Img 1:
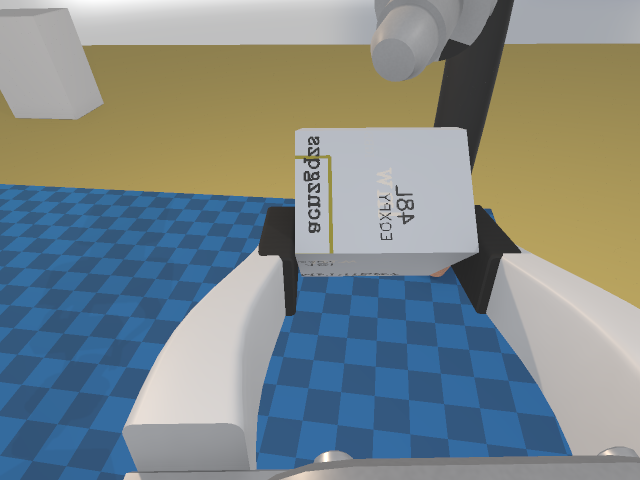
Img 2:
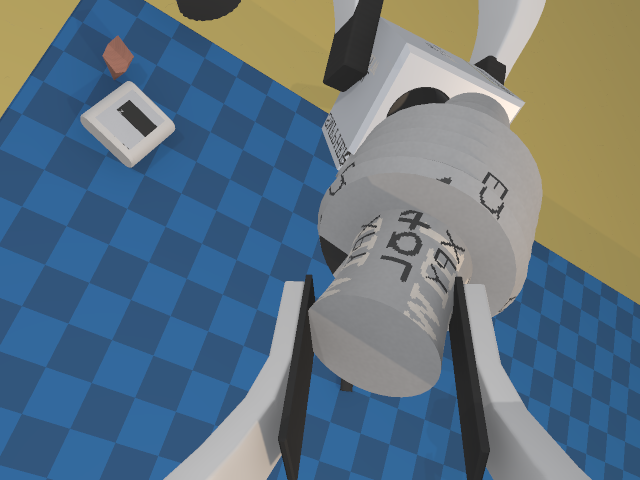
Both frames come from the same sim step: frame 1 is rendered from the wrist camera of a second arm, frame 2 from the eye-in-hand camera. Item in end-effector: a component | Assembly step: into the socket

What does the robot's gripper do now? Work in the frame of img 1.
Swing the component's back end 22 degrees left and 26 degrees toward the camera, pivoting on its tip. Move the component 1.9 mm left and 13.4 mm away from the camera. Then push it straight in.
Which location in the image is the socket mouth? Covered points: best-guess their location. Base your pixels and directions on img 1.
(392, 154)
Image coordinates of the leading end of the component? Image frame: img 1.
(393, 60)
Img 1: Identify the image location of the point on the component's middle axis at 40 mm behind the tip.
(429, 4)
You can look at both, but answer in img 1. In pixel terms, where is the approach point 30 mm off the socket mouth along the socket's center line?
(388, 76)
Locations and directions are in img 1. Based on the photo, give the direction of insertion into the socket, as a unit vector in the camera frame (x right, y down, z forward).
[0.01, 0.98, -0.22]
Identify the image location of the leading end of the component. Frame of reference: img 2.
(475, 118)
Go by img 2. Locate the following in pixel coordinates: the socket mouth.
(419, 122)
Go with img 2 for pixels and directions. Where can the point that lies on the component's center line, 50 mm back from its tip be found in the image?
(429, 217)
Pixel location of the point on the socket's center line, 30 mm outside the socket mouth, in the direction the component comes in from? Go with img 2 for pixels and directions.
(451, 163)
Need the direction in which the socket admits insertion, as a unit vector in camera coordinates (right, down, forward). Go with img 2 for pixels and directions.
[-0.15, -0.58, 0.80]
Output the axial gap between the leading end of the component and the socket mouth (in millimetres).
26.0 mm
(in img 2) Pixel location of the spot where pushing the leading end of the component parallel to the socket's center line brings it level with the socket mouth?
(444, 87)
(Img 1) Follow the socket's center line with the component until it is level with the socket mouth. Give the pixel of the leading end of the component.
(397, 135)
